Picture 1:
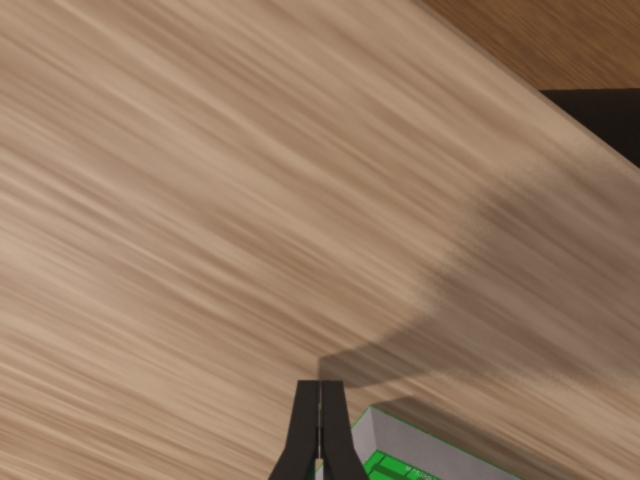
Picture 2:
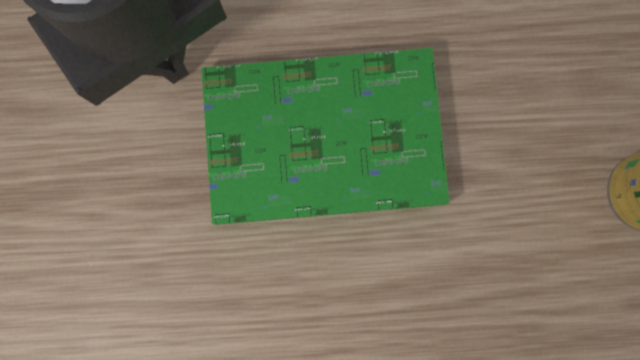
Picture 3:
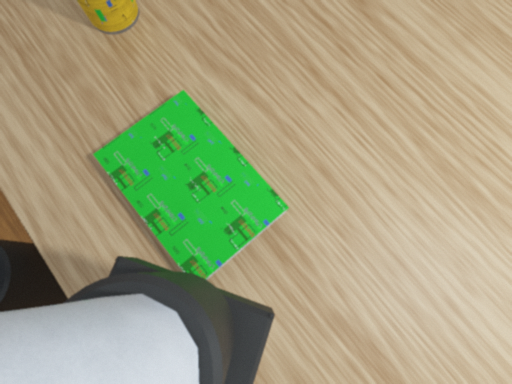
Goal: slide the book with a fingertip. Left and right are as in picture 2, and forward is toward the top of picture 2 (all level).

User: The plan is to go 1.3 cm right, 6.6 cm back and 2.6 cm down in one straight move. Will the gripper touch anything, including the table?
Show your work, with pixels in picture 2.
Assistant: Path of the gripper's tip: (176, 72) to (197, 155)
Height above the table: 0.9 cm to -1.7 cm
After 2.5 cm, a finger hits the table at (180, 95).
Answer: Yes.
